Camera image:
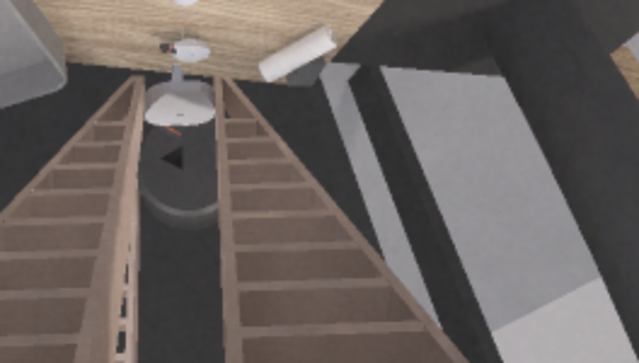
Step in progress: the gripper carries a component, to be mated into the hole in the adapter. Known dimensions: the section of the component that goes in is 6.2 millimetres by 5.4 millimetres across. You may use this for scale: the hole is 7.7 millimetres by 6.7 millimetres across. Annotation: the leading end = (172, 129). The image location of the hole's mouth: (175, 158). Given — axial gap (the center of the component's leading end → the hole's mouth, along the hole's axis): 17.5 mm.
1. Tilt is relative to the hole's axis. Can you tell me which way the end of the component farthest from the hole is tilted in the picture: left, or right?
Right
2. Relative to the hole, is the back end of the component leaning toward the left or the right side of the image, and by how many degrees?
Toward the right side, 7 degrees
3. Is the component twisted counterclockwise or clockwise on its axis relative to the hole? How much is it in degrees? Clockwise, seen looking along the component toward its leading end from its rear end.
Unclear from this view: probably between 6° clockwise and 22° counterclockwise. A closer look or another angle would help.
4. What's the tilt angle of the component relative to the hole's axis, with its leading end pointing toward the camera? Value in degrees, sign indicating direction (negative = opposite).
-6
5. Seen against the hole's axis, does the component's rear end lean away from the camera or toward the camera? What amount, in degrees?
toward, 6°
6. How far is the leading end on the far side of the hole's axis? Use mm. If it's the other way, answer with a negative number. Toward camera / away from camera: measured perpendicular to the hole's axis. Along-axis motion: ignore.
2
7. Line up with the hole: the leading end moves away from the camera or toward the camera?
toward
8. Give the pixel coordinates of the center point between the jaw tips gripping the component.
(179, 88)
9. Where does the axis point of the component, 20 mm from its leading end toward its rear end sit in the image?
(179, 105)
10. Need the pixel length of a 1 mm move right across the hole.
3.5
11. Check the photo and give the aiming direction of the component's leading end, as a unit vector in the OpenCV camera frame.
[-0.17, 0.39, 0.90]
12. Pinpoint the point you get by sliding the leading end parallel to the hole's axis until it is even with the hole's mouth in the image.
(175, 152)
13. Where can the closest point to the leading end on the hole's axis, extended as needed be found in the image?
(172, 135)
